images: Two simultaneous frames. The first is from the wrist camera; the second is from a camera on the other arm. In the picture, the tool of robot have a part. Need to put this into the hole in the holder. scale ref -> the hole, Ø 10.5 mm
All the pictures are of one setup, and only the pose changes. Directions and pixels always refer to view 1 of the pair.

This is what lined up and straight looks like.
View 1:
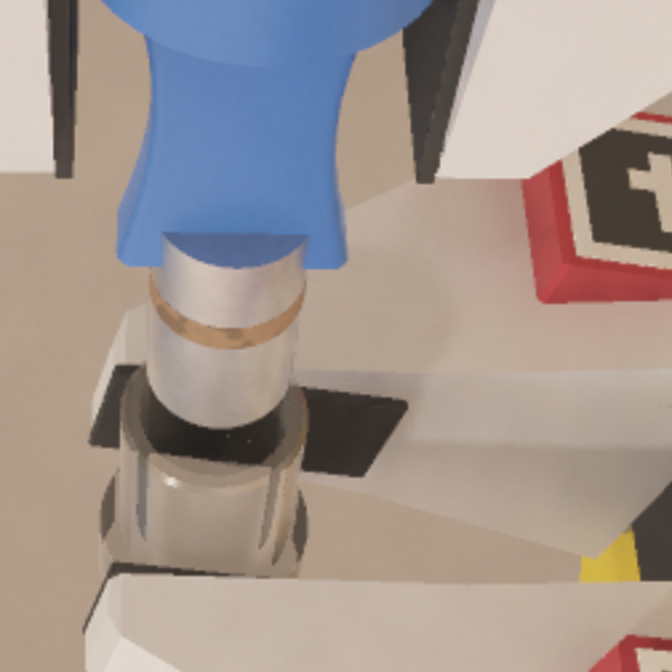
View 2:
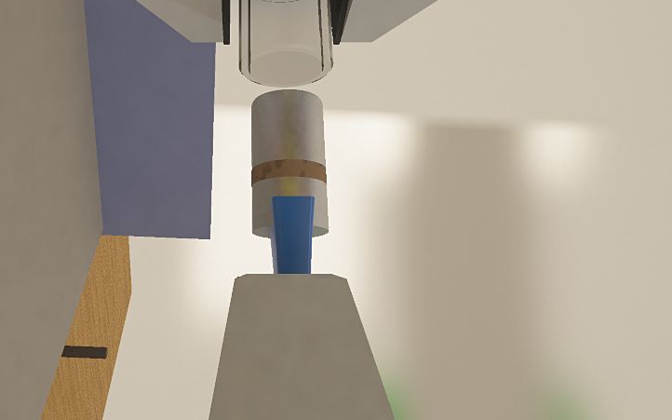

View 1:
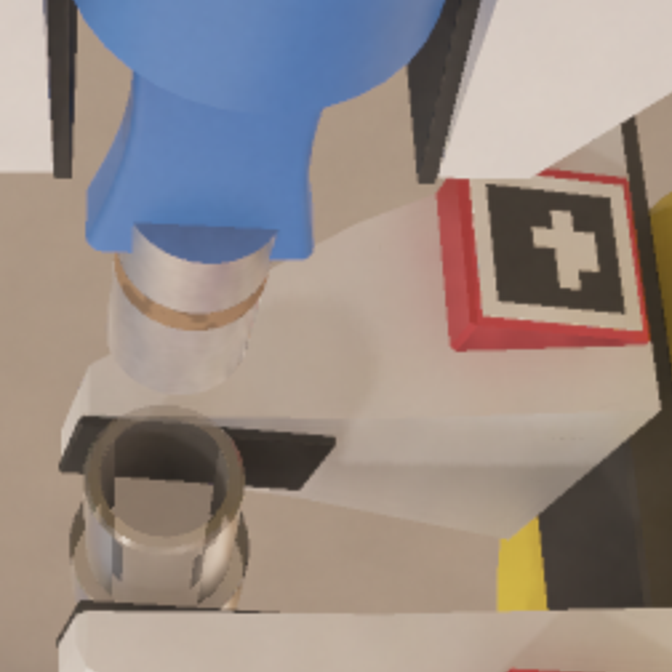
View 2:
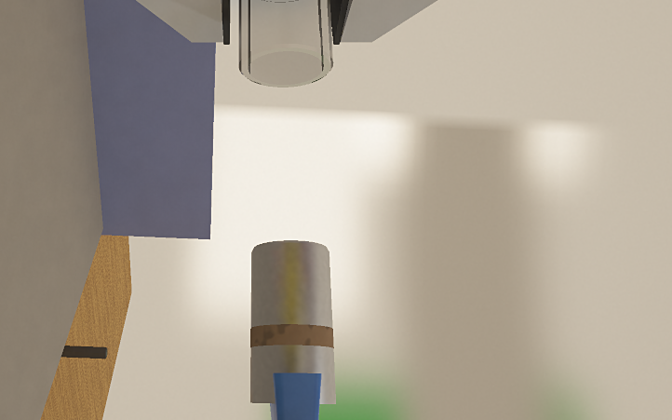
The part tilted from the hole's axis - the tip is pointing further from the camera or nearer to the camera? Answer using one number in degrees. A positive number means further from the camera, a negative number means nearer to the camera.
-1
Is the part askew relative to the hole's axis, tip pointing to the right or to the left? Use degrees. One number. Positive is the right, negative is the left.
-3
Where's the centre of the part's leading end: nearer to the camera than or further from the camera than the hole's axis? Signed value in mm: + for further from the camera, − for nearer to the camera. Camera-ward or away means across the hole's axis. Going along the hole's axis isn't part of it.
0.1
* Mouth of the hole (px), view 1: [164, 476]
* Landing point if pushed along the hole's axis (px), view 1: [165, 475]
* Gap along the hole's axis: 25.1 mm

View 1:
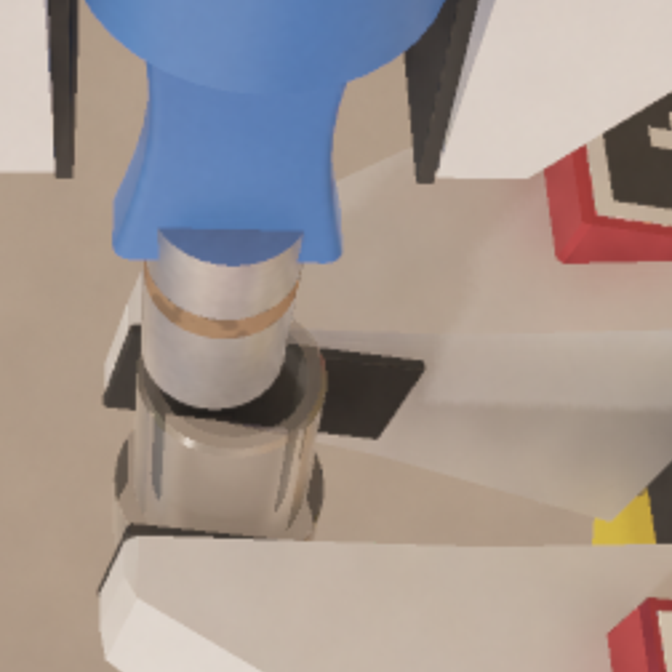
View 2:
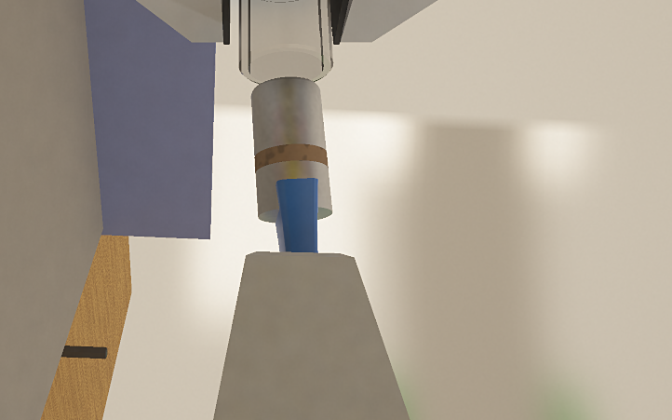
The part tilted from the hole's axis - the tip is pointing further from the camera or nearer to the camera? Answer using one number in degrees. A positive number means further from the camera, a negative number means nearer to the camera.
3
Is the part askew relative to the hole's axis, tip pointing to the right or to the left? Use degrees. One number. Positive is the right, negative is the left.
-1
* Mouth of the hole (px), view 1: [232, 371]
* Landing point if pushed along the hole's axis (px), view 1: [210, 370]
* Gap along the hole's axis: 2.7 mm

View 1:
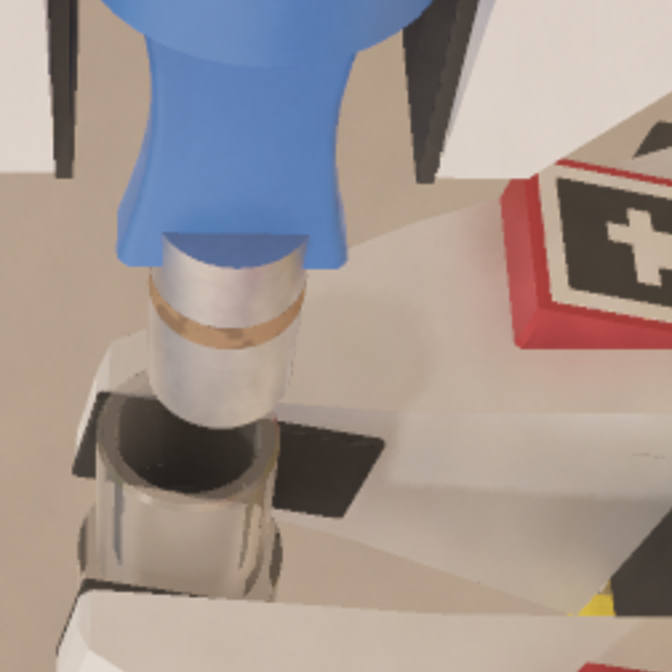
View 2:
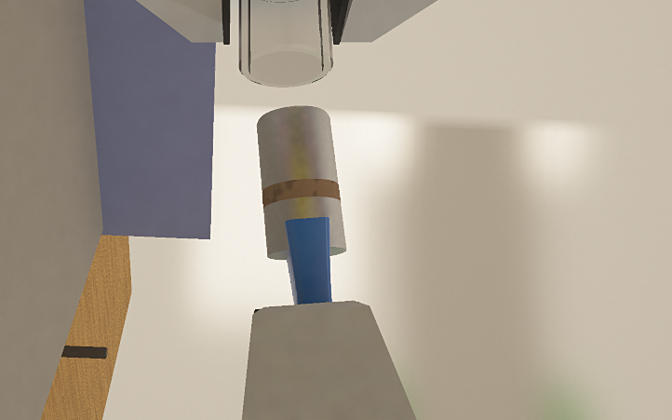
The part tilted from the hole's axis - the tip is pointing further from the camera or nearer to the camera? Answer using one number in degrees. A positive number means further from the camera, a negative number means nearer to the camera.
4
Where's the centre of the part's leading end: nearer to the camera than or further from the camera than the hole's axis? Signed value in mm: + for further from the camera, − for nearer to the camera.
-0.5
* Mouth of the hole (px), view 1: [188, 431]
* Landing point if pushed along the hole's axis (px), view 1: [212, 440]
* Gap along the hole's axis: 8.2 mm

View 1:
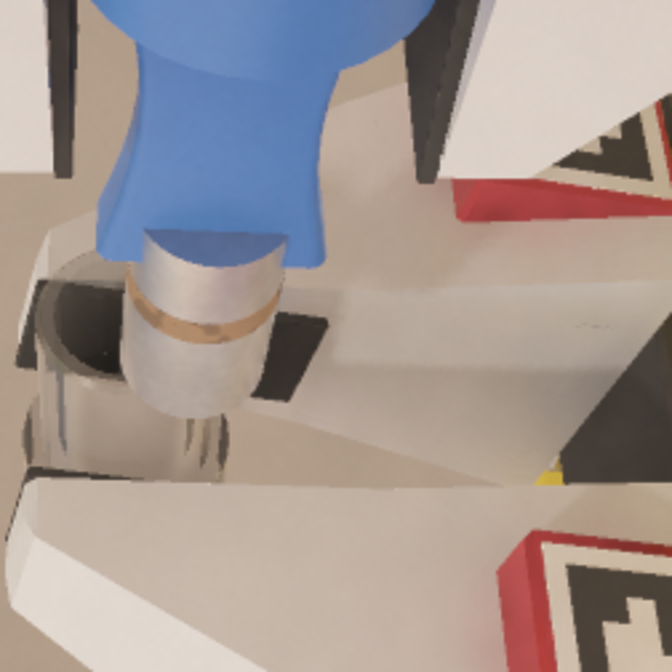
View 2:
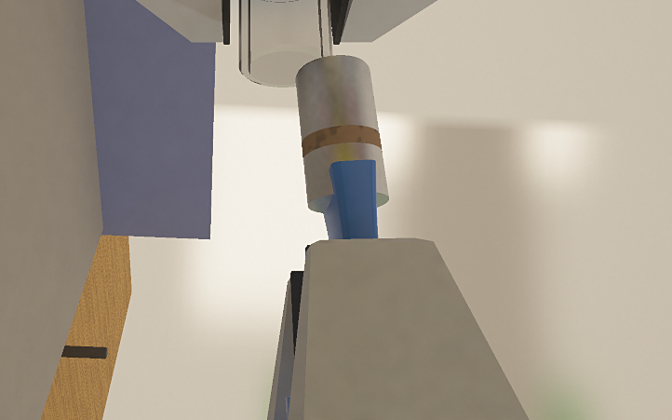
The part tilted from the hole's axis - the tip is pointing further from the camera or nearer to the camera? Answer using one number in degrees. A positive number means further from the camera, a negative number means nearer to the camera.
3
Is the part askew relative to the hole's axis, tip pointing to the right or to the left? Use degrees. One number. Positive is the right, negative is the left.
-2
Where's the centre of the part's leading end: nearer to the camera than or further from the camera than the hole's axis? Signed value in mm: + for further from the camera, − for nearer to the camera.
-5.6
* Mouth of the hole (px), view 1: [127, 314]
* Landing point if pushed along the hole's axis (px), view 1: [189, 382]
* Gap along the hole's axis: 2.7 mm
